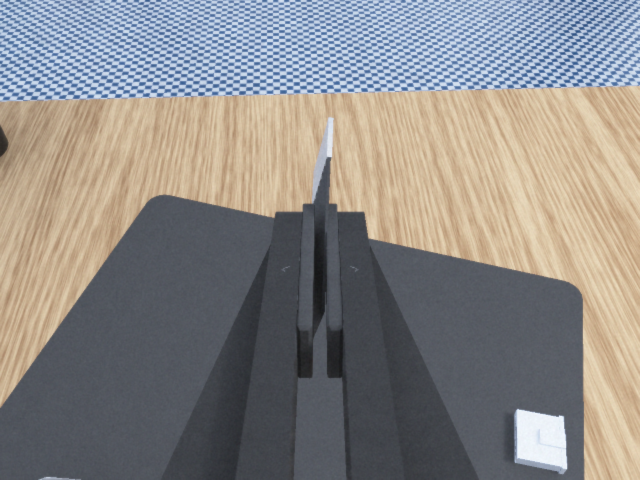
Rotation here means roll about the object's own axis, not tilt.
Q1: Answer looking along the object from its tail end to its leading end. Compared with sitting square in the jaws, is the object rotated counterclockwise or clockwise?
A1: clockwise

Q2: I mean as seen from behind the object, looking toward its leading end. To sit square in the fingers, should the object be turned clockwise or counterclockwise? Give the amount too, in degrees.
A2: counterclockwise, 11°

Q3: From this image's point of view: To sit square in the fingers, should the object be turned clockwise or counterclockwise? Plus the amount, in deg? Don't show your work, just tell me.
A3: counterclockwise, 11°
